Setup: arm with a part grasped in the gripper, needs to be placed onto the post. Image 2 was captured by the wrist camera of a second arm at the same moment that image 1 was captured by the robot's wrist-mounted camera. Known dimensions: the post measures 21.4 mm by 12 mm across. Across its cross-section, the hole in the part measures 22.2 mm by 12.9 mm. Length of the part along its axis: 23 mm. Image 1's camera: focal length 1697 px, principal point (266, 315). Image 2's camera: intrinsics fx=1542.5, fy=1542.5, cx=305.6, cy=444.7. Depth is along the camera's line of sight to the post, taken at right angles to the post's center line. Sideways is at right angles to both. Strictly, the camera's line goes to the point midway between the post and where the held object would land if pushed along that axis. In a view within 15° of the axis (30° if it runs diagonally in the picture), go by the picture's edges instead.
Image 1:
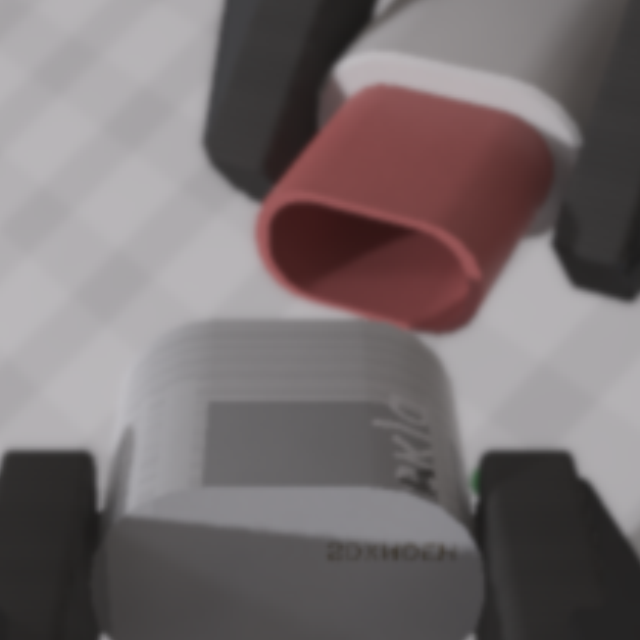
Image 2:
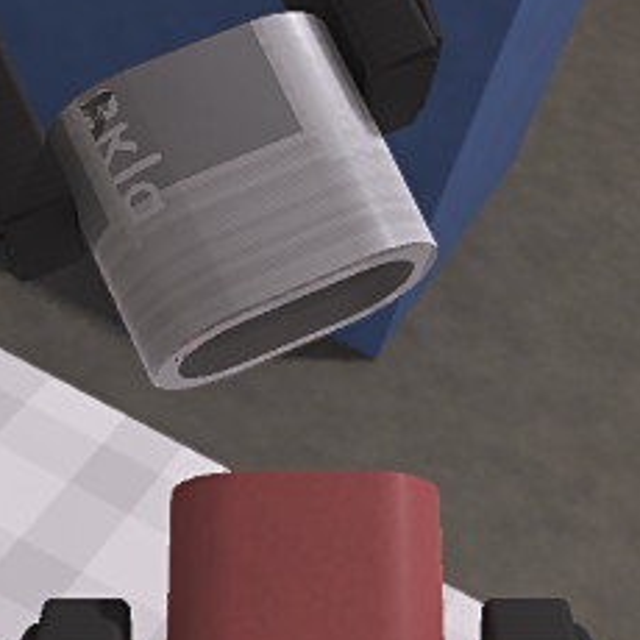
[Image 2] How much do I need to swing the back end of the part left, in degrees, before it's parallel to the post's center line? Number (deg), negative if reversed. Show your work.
Leading end at (297, 320)
20 mm back along its center line: (201, 121)
If it were straight, that would be at (296, 122)
The difference has a component of 93.8 px left
At about 11.2 px/mm, that's 93.8 / 11.2 = 8.4 mm
Its back end leans asin(8.4 / 20) = 25° that way, so its leading end points right
So: -25

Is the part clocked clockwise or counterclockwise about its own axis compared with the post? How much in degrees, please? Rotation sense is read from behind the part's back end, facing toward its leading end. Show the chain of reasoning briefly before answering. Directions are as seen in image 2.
Across its leading end, its midline runs from (152, 382) to (437, 260)
Matched to the post, that would run from (153, 383) to (437, 259)
So it's rolled about 2° counterclockwise
So: counterclockwise, 2°

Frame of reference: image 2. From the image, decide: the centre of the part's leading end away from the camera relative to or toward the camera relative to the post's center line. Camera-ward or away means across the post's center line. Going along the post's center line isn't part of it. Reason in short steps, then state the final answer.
Image 2: leading end at (297, 320), post at (304, 498)
Image 1: leading end at (287, 411), post at (365, 264)
Let g be the gap along the axis, d the offset away from image 2's camera, and s the offset to the right in image 2
s ≈ -0.6 mm
In image 2 it looks 15.2 mm out along the axis: 0.94 g - 0.34 d = 15.2
In image 1 it looks 13.3 mm out along the axis: 0.68 g + 0.66 d + 0.32 s = 13.3
Solving: g = 17.2 mm, d = 2.8 mm
So: away

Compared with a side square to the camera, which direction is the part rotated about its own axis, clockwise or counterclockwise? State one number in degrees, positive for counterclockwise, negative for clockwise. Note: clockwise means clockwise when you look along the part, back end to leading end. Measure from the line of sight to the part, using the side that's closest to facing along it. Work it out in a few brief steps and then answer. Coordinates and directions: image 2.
Across its leading end, its midline runs from (152, 382) to (437, 260)
Square to the camera, that would run from (156, 388) to (439, 251)
So it's rolled about 11° counterclockwise
So: 11

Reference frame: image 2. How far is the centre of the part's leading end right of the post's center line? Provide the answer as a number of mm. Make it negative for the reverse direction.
-0.6

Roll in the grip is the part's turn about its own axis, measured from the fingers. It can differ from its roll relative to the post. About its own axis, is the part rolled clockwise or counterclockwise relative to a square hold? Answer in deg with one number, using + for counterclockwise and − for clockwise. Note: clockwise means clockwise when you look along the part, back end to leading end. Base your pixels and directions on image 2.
0

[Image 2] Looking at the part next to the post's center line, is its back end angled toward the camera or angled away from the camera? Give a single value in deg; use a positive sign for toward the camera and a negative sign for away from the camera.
11

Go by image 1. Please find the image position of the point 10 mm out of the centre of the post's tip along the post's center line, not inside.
(317, 331)

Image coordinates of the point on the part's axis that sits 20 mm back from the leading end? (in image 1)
(287, 566)

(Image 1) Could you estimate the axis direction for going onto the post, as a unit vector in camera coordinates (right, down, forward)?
[0.43, -0.58, 0.69]

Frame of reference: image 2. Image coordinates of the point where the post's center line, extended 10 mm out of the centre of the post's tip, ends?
(304, 384)

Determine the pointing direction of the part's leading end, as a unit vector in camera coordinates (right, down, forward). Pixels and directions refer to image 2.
[0.42, 0.89, -0.18]

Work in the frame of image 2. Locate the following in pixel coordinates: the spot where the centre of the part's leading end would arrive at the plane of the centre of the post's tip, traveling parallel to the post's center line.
(297, 509)

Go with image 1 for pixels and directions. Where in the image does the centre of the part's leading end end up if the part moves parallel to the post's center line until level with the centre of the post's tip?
(370, 290)

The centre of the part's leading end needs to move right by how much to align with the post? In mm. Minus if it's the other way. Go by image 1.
-1.7

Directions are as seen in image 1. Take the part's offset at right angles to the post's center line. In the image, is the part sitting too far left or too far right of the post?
Right
